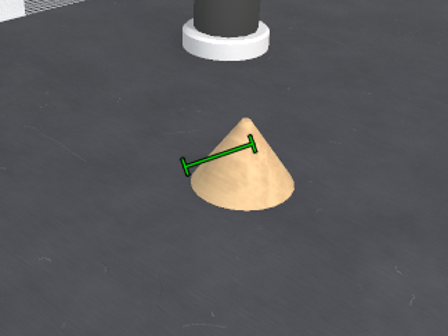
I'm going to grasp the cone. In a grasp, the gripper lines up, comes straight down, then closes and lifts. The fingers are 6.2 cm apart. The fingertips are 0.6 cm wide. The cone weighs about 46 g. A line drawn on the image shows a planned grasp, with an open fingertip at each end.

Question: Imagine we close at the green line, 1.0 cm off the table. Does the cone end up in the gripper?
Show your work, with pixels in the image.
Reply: Open fingertips: (185, 166) and (252, 143)
Way in: clear.
The fingers overlap it by 1.0 cm from their tips.
They meet a corner or a slope.
That's too steep for friction to hold.
Answer: No.
